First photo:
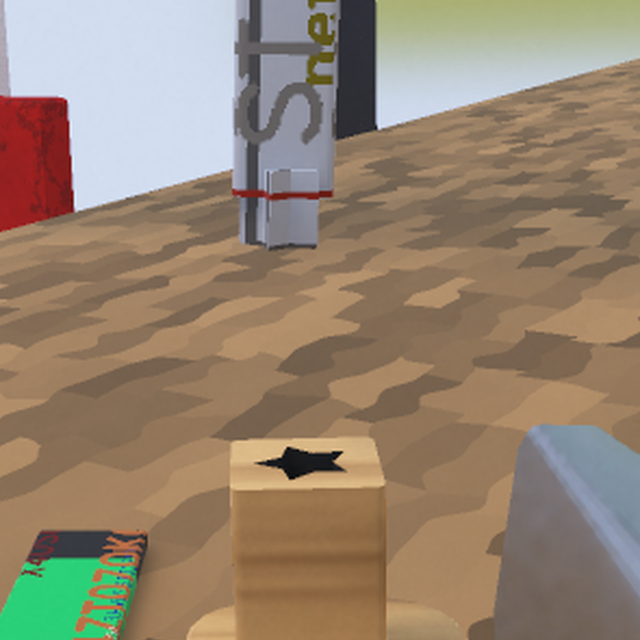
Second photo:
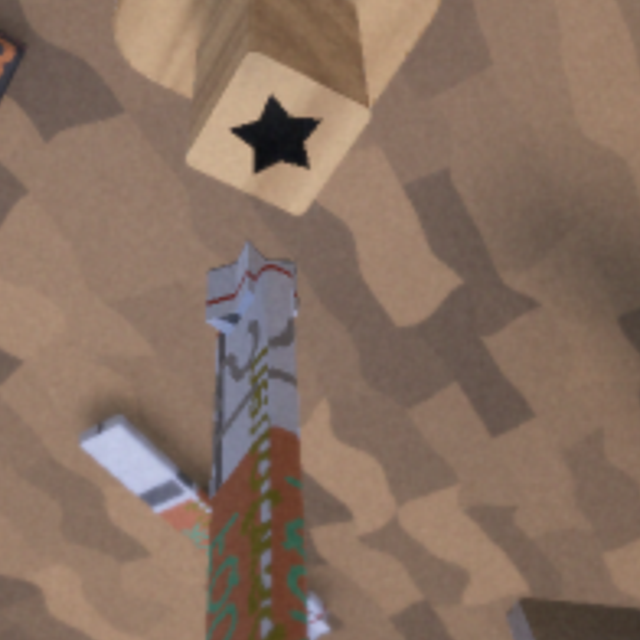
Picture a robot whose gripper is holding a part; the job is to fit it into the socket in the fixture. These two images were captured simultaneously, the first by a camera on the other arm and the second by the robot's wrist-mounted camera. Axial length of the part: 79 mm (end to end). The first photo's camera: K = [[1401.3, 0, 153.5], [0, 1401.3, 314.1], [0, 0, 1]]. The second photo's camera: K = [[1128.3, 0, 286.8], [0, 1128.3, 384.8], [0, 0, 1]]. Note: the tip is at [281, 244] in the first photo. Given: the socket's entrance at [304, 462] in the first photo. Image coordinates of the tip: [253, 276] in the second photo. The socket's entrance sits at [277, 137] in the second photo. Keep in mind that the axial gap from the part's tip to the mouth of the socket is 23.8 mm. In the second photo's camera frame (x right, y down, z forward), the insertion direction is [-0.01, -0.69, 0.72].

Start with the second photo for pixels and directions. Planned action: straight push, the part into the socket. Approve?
No. Tilt the part's tail end 3 degrees away from the viewer, pivoting on its tip. Move the part 2.4 mm to the right and 0.8 mm toward the viewer. Then push it straight in.

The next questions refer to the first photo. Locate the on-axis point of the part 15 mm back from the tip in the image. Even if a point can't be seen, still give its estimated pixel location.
[284, 101]

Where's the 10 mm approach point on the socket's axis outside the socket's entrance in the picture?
[302, 374]

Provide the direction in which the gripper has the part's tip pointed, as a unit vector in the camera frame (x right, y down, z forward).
[0.00, 0.97, 0.23]

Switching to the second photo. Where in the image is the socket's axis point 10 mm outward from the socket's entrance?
[277, 188]

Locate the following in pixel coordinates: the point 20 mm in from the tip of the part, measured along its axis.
[254, 415]

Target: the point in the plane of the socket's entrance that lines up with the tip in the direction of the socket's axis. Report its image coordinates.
[255, 143]

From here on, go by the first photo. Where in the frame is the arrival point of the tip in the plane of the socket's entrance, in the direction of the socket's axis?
[287, 457]

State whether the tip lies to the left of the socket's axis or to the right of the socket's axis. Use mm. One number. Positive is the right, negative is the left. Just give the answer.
-1.9

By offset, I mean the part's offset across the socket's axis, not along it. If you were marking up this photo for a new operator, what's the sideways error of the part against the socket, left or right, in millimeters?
Left, 1.9 mm
